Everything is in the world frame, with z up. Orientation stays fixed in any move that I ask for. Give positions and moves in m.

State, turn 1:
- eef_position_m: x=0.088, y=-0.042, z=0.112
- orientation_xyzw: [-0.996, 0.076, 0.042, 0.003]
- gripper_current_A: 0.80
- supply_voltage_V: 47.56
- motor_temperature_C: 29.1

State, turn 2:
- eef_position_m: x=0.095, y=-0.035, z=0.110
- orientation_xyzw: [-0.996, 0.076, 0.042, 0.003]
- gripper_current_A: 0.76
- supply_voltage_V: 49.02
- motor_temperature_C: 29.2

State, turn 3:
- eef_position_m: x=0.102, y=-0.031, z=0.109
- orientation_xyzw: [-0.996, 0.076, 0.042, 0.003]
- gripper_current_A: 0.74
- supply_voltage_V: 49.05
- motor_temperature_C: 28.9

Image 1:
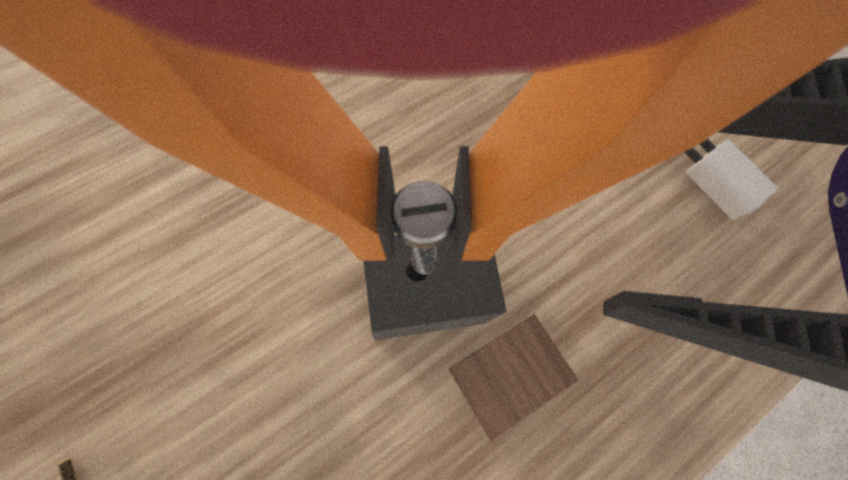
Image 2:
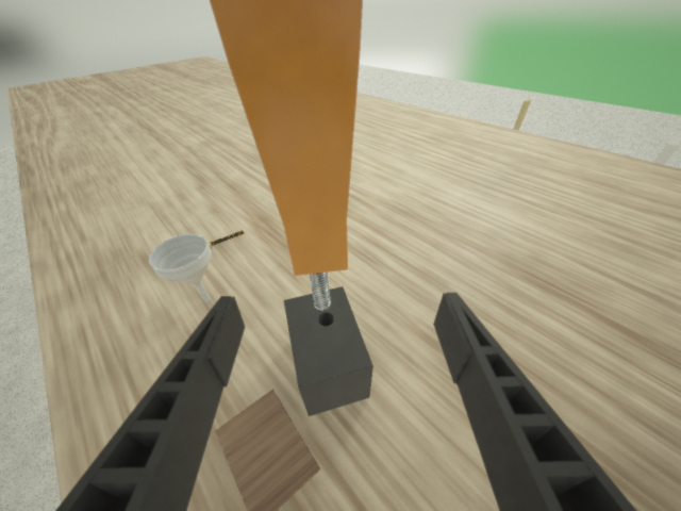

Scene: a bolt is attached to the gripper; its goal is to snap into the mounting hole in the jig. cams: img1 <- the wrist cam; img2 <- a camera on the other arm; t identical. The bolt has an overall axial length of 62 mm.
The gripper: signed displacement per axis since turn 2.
x=0.007, y=0.004, z=-0.001
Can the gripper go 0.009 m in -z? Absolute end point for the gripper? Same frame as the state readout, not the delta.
x=0.102, y=-0.031, z=0.100
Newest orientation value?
[-0.996, 0.076, 0.042, 0.003]
